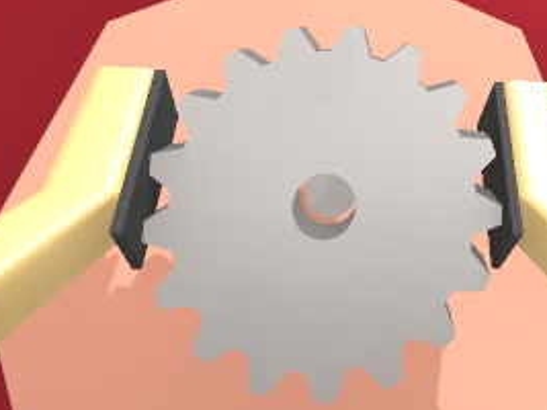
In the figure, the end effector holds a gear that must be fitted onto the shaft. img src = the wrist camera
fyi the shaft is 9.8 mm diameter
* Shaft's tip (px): (331, 189)
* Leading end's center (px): (329, 192)
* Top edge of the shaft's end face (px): (332, 162)
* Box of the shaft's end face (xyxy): [305, 162, 357, 217]
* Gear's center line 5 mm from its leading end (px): (326, 200)

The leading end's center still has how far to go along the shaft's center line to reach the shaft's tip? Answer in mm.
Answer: Hard to tell when looking along the axis: roughly 1 to 15 mm. A look from the side would settle it.
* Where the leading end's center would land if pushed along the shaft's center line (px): (331, 184)
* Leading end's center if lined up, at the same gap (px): (329, 199)
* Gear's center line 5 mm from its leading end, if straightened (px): (328, 197)

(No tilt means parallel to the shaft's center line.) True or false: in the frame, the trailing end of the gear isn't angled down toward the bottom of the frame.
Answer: False

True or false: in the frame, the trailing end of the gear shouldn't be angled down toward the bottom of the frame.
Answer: True

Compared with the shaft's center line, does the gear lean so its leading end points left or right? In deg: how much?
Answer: Right, 4°

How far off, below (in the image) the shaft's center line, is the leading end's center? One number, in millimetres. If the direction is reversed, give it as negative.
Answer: -1.0

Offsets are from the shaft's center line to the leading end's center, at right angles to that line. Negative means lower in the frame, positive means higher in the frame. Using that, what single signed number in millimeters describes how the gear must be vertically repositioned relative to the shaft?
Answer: -1.0 mm

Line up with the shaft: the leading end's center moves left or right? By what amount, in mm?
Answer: Right, 0.1 mm
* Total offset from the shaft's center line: 1.0 mm
